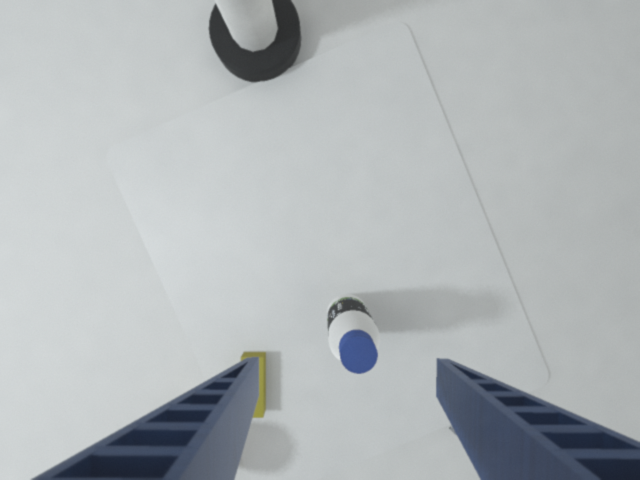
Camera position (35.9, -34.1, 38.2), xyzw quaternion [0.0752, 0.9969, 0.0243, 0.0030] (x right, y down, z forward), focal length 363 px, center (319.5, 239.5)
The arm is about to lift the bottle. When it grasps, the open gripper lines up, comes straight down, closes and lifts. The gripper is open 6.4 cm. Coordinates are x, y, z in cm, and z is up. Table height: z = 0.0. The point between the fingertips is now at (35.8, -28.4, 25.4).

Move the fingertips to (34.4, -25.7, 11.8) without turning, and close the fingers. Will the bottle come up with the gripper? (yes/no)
no

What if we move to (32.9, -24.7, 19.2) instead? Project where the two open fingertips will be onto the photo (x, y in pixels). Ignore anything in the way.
(343, 385) and (463, 386)

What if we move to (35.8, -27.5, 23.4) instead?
(270, 377) and (424, 378)

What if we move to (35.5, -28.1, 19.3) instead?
(286, 332) and (407, 332)
